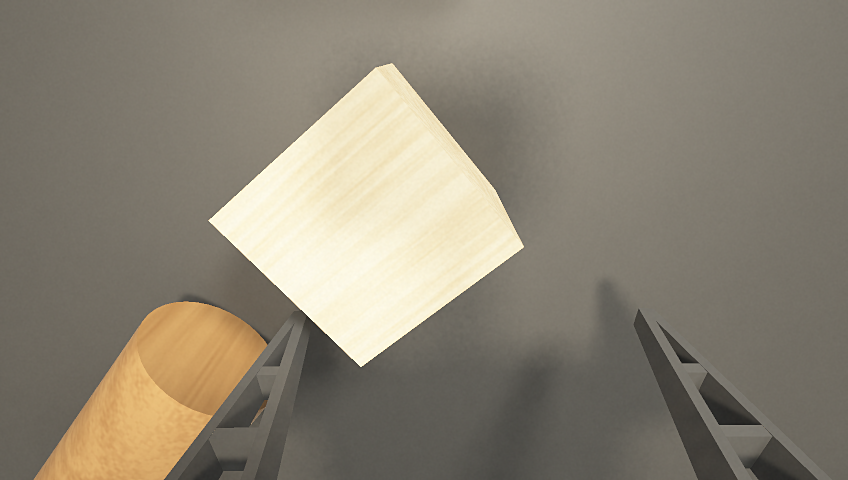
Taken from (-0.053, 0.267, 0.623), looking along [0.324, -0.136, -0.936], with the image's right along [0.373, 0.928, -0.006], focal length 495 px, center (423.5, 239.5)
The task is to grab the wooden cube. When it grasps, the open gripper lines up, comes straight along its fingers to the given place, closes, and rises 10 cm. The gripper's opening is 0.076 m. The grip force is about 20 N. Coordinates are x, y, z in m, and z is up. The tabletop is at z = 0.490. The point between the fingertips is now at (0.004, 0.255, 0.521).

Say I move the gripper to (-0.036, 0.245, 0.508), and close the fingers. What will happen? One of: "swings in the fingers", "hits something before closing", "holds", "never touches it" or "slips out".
holds

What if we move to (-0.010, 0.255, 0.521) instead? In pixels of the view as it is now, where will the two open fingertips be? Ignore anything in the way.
(282, 269) and (621, 266)

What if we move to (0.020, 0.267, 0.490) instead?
(392, 297) and (646, 295)

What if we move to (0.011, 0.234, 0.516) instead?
(250, 358) and (550, 356)

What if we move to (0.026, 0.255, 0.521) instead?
(348, 390) and (656, 388)
